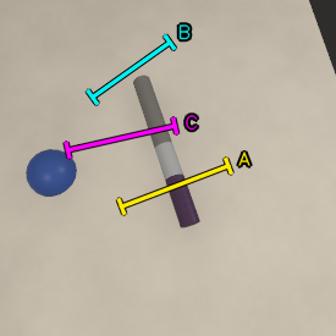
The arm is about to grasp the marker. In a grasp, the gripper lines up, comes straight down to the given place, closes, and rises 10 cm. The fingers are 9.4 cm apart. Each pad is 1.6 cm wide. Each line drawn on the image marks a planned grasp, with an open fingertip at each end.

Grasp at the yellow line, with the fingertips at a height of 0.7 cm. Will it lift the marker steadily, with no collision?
Yes.
